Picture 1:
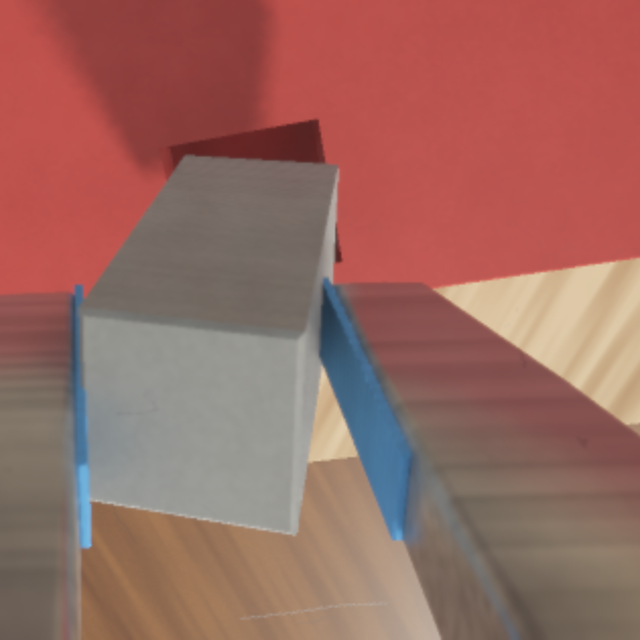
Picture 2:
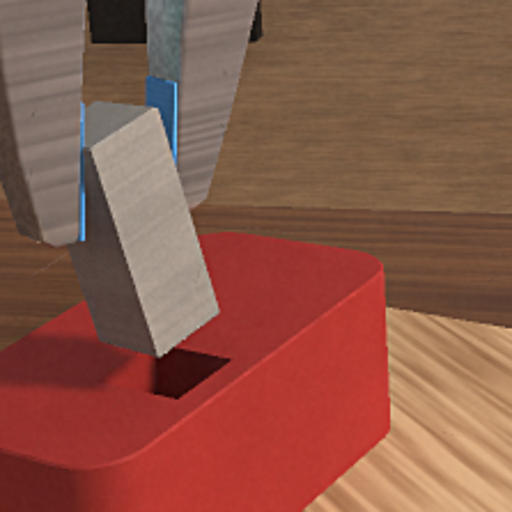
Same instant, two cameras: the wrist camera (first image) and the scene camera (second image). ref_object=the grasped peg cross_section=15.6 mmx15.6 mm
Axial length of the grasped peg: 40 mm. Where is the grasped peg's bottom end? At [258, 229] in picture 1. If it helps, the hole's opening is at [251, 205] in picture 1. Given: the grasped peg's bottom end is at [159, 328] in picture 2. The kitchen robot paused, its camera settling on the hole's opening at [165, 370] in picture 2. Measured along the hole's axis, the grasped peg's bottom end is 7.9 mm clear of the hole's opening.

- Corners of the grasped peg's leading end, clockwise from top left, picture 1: [189, 158], [334, 167], [327, 301], [188, 287]
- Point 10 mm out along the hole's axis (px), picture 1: [256, 243]
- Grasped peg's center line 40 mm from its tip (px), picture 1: [187, 420]
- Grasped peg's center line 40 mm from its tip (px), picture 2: [94, 125]
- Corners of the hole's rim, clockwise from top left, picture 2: [96, 381], [153, 343], [233, 359], [177, 399]
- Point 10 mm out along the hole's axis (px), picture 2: [159, 319]
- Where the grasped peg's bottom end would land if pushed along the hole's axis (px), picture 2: [164, 368]
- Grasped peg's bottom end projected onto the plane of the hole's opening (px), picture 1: [254, 200]
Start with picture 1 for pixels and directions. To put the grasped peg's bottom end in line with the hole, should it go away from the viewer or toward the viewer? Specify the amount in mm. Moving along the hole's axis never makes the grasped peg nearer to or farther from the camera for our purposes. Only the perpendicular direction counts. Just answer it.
Away, 0.5 mm
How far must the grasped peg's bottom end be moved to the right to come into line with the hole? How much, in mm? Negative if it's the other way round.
-0.4
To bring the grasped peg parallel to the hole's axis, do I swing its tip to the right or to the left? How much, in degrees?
Left, 10°
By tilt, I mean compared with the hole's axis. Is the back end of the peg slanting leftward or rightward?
It slants leftward.
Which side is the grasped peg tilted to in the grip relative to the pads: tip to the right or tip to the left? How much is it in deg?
Right, 17°
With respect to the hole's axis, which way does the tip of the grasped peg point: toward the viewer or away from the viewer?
Away
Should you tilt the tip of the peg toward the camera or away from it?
toward
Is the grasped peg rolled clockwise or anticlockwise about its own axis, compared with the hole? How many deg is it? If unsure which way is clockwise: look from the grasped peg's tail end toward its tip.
Clockwise, 11°
